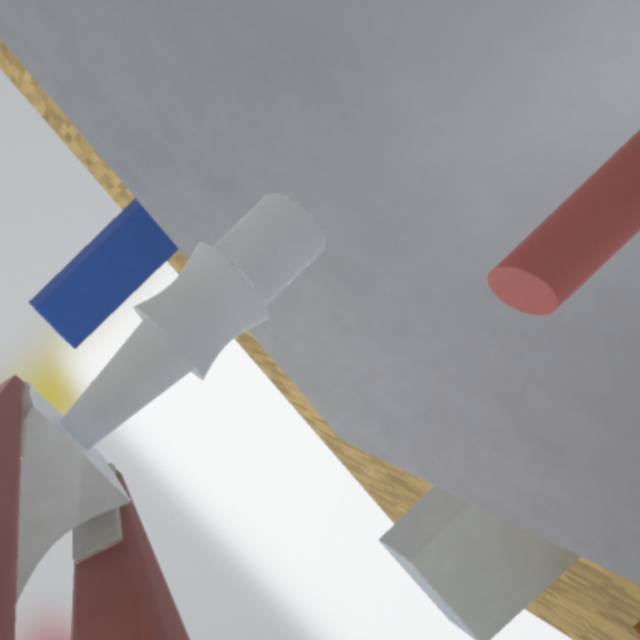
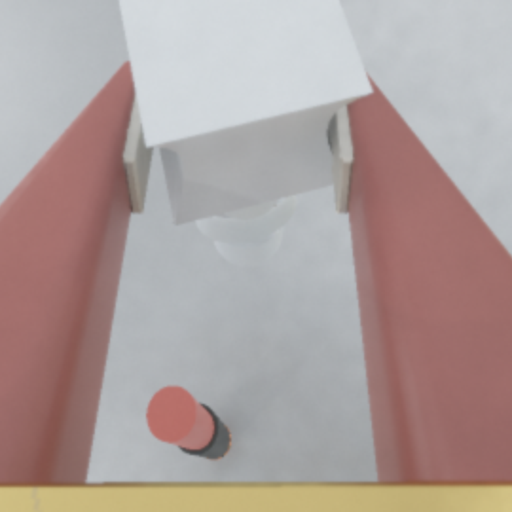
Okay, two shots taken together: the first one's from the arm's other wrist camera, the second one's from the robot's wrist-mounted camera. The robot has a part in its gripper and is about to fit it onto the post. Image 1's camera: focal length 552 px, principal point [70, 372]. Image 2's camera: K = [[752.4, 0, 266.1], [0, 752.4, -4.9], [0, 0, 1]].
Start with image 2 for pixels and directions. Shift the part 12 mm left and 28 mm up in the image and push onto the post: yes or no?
No. That move goes the wrong way. Move the part 12 mm left and 28 mm down in the image. Then guide it straight on.
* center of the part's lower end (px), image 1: [294, 222]
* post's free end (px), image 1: [521, 291]
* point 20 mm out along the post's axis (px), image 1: [402, 403]
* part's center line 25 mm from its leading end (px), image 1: [181, 332]
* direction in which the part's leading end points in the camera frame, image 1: [0.72, -0.70, -0.02]
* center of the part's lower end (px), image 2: [247, 230]
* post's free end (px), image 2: [171, 413]
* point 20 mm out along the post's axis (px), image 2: [157, 404]
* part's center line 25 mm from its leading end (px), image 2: [245, 186]
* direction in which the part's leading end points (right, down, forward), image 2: [-0.01, 0.53, 0.85]
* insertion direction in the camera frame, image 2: [-0.01, 0.53, 0.85]
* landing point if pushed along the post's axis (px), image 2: [248, 238]
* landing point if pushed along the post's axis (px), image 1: [318, 199]
